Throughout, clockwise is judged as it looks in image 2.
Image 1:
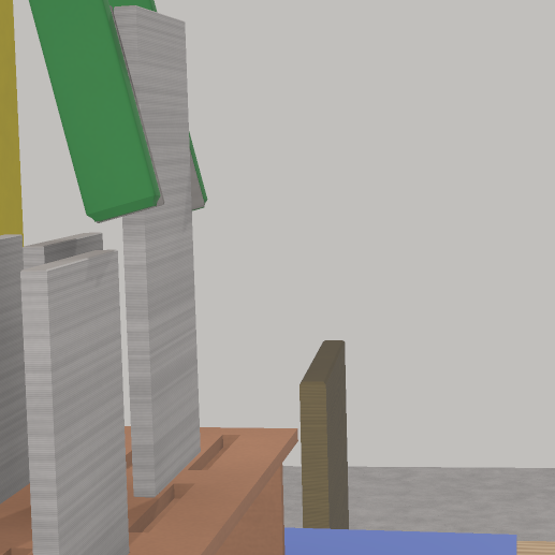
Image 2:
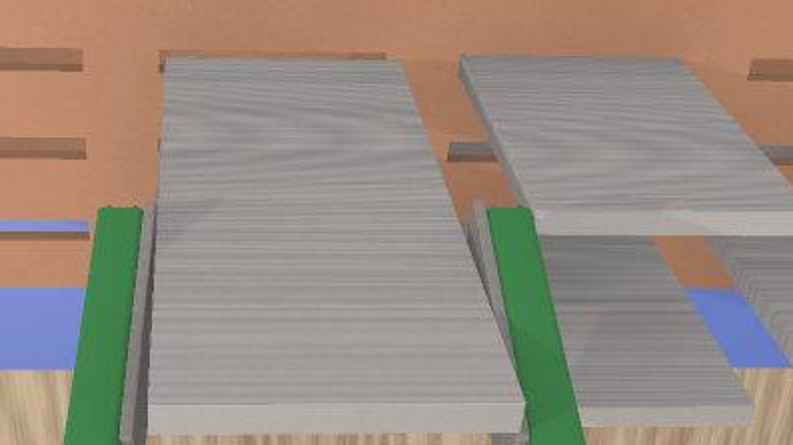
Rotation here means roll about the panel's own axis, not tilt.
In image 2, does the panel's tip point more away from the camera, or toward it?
away

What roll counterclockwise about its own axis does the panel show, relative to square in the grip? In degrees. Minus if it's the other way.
-2
